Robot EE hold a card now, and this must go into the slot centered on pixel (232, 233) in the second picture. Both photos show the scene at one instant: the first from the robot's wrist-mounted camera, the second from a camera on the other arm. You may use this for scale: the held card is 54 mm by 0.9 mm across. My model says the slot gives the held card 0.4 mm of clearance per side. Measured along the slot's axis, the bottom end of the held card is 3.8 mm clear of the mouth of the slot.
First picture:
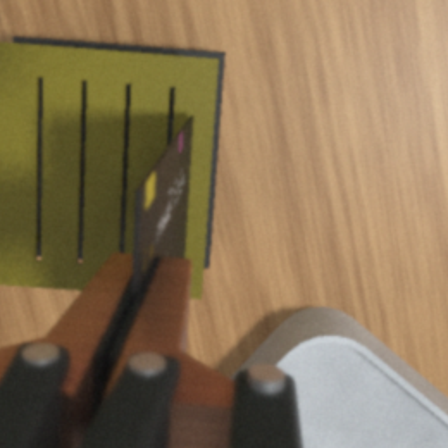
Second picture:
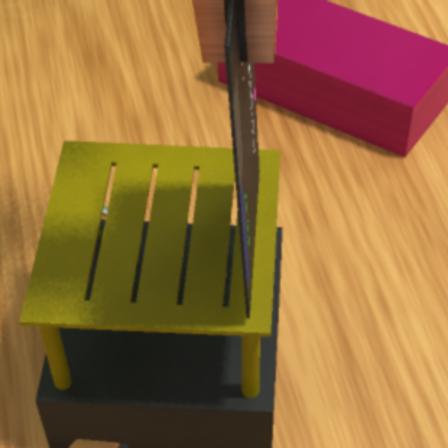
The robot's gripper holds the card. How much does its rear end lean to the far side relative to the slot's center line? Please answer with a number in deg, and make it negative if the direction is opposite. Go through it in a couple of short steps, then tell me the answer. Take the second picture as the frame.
If it were straight, the card would be seen about 44° from end-on
It's seen about 42° from end-on
Its rear end leans 44 - 42 = 2° to the near side, so its tip points to the far side
Final answer: -2

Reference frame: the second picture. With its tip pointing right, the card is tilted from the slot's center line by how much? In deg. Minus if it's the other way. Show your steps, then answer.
Tip at [253, 241]
50 mm back along its center line: [244, 99]
If it were straight, that would be at [254, 93]
The difference has a component of 10.2 px left
At about 4.24 px/mm, that's 10.2 / 4.24 = 2.4 mm
Its rear end leans asin(2.4 / 50) = 3° that way, so its tip points right
Final answer: 3

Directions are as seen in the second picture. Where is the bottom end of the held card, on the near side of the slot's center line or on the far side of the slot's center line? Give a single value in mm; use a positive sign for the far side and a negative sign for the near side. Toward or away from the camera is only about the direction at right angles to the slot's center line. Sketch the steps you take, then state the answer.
The second picture: tip at [253, 241], slot at [232, 233]
The first picture: tip at [186, 208], slot at [167, 181]
Let g be the gap along the axis, d the offset away from the second picture's camera, and s the offset to the right in the second picture
s ≈ 5.9 mm
In the second picture it looks -2.3 mm out along the axis: 0.7 g + 0.71 d - 0.01 s = -2.3
In the first picture it looks 4.5 mm out along the axis: 0.21 g - 0.89 d - 0.4 s = 4.5
Solving: g = 3.7 mm, d = -6.8 mm
Final answer: -6.8

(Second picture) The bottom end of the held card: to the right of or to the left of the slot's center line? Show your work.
Tip at [253, 241], slot at [232, 233]
Gap along the axis ≈ 3.8 mm
Pushed straight in, it lands at [253, 251]
Its miss has a component of 21.0 px right
Scale that way ≈ 3.54 px/mm
Offset = 21.0 / 3.54 = 5.9 mm
Final answer: right
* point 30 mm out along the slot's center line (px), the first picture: [156, 205]
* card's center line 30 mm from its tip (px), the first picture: [173, 240]
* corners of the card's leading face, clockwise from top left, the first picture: [190, 119], [193, 120], [183, 290], [180, 289]
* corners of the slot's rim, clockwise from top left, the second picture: [235, 169], [240, 169], [229, 305], [222, 304]
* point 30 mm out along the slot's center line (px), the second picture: [230, 151]
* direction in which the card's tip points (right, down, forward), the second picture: [0.03, 0.55, 0.84]
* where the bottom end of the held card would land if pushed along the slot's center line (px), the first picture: [187, 205]
